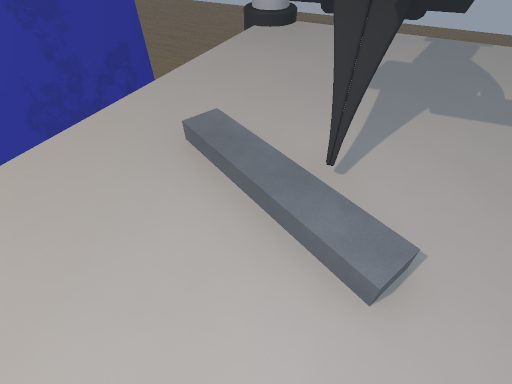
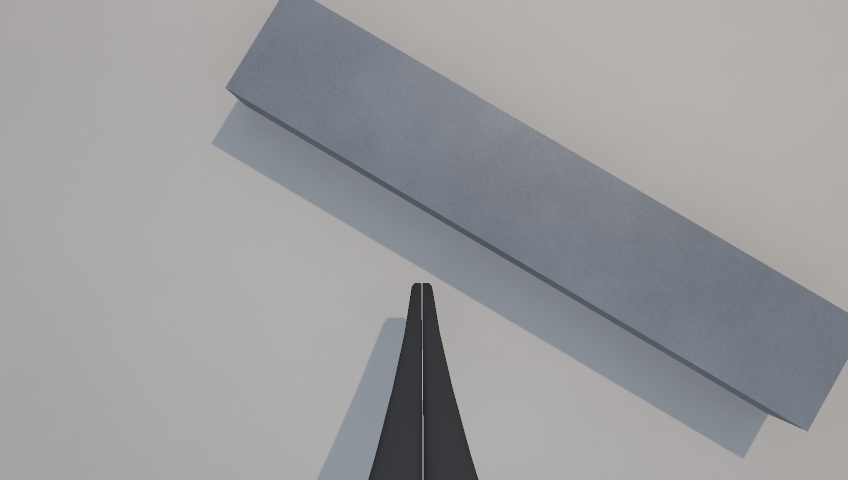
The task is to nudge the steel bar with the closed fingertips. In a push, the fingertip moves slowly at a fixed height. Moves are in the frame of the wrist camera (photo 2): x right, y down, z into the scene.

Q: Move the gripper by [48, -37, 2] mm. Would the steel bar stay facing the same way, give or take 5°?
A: No

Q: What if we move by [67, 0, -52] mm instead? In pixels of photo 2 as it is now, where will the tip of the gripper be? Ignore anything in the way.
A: [819, 321]
